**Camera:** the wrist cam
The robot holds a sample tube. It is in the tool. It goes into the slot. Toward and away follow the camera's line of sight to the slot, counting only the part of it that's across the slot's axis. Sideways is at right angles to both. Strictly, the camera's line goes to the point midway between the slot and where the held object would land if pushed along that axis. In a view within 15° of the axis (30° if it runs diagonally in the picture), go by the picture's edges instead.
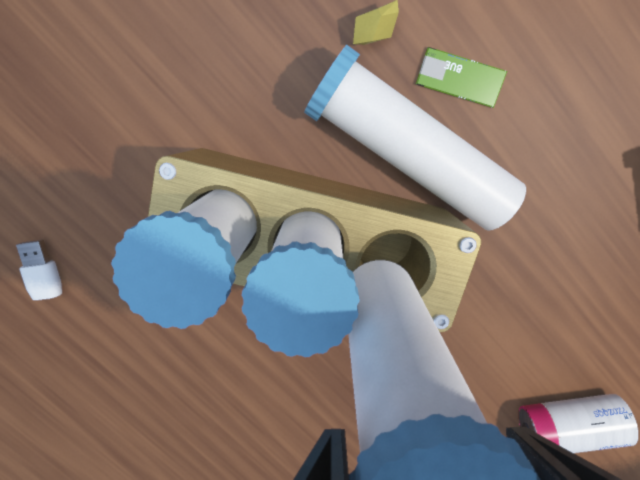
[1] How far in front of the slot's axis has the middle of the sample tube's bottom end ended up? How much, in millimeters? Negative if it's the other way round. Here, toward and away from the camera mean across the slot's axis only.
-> -2
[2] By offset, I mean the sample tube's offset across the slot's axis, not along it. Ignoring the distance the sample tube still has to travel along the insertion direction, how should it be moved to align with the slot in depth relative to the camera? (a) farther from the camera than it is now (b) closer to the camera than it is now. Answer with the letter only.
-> b
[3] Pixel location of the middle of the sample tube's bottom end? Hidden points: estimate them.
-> (379, 292)
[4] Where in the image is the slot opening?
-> (395, 269)
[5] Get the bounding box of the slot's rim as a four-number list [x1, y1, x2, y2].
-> [360, 234, 431, 302]
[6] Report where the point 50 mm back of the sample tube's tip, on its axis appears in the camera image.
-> (399, 362)
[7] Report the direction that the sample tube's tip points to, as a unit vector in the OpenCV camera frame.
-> [0.02, -0.26, 0.96]
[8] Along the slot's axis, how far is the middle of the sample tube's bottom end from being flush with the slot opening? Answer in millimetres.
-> 12 mm
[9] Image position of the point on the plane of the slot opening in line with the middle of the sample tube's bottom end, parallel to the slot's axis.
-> (375, 281)
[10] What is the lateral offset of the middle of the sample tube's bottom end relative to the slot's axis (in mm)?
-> 10 mm
